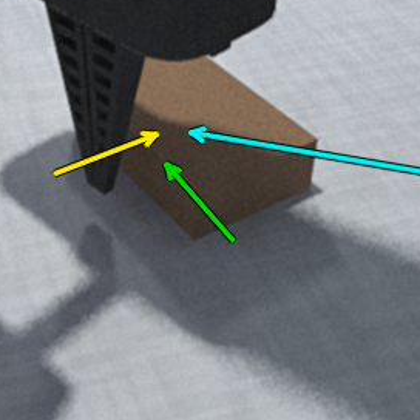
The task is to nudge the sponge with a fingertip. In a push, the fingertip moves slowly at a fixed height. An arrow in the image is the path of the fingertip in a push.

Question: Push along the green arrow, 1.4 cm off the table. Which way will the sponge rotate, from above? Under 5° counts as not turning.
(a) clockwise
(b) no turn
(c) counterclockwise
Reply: a
